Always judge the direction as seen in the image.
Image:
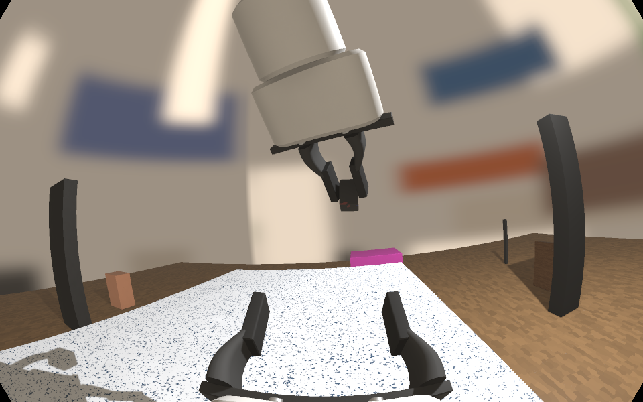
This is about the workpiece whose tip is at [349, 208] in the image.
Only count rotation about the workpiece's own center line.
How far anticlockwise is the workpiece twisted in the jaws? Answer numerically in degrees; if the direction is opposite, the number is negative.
-15
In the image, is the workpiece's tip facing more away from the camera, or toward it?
toward
